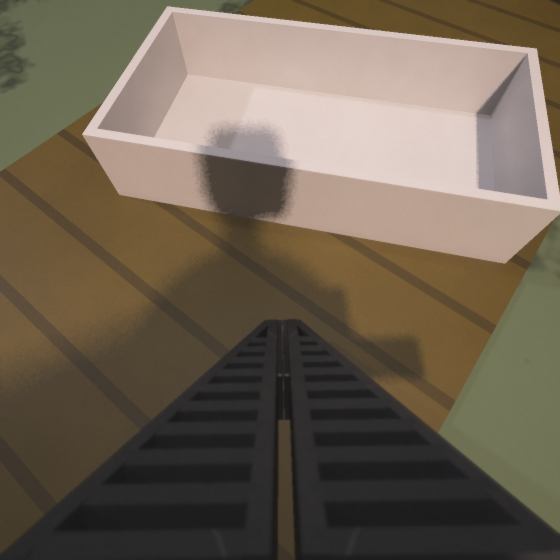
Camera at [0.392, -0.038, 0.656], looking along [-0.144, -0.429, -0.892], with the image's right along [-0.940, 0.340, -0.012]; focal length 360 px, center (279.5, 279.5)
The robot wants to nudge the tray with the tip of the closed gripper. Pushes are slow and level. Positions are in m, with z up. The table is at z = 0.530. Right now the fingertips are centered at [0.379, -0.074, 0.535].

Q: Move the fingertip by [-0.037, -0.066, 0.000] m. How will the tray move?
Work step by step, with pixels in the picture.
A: The push goes from [282, 337] to [309, 174].
In the picture, it goes mostly up.
The center of mass is at [320, 134]. Projected to the push's height, it's at [319, 144].
The push's line passes through the center of mass.
Pushing up, through the center of mass, slides it with almost no turn.
Answer: It slides along with almost no turn.

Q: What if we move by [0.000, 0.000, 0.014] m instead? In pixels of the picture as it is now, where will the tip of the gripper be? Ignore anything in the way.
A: [282, 324]

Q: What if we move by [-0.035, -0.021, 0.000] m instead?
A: [349, 257]
